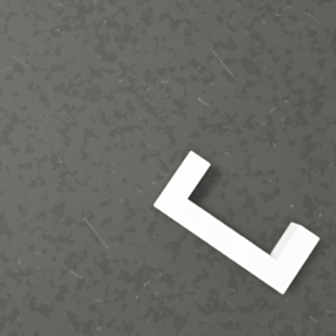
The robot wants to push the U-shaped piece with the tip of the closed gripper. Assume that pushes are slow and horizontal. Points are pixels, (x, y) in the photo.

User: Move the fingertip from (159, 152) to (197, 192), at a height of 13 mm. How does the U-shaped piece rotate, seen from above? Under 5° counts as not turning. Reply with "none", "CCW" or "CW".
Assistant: none
